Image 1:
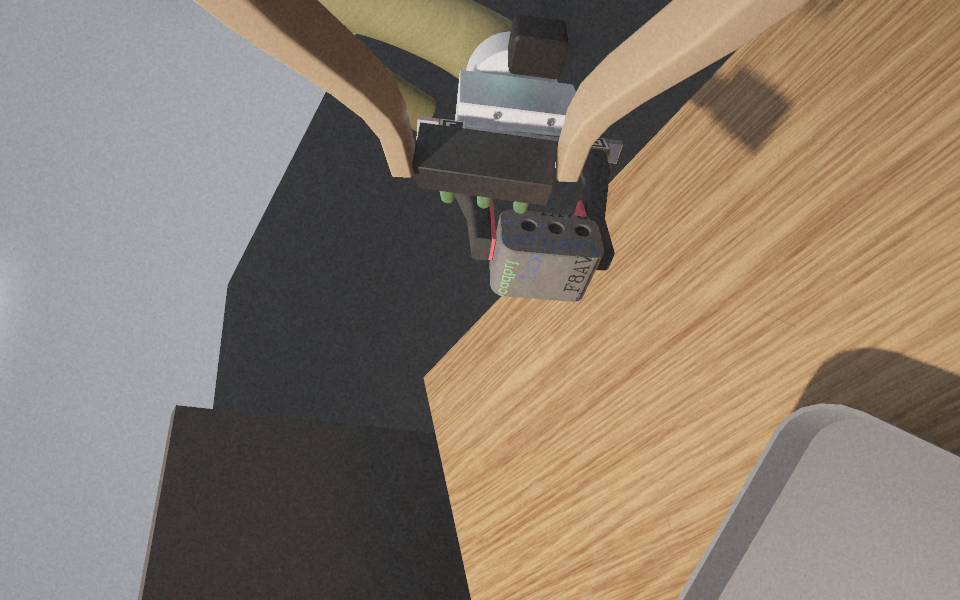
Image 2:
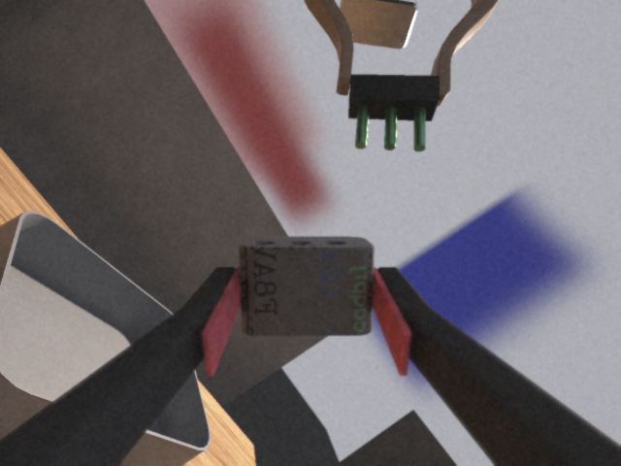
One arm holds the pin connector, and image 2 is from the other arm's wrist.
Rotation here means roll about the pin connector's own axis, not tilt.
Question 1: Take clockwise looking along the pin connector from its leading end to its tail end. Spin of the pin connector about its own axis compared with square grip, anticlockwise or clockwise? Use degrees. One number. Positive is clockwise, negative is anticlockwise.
-7
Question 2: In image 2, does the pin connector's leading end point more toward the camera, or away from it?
toward
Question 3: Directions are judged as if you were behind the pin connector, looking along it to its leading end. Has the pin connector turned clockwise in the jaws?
yes
